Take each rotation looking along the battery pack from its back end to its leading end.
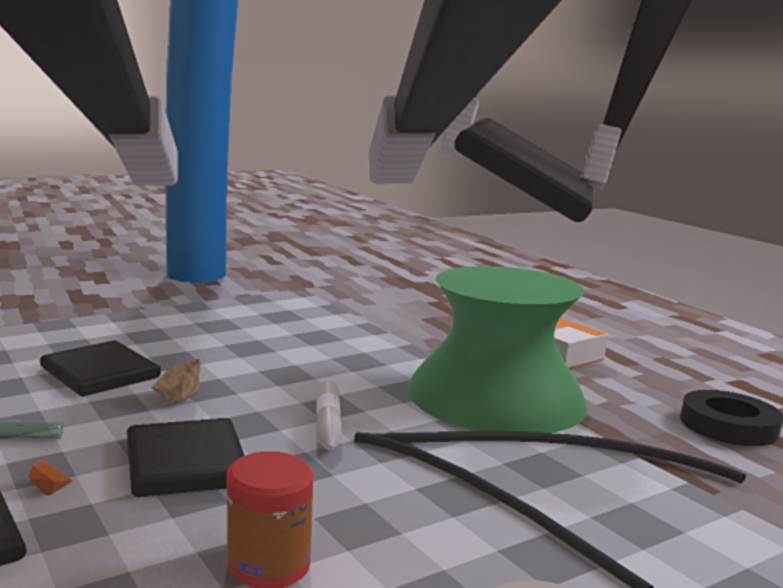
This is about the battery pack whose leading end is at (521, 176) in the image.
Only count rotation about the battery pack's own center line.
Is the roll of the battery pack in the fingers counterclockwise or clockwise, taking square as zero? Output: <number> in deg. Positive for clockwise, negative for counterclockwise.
-18

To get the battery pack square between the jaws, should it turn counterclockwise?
No
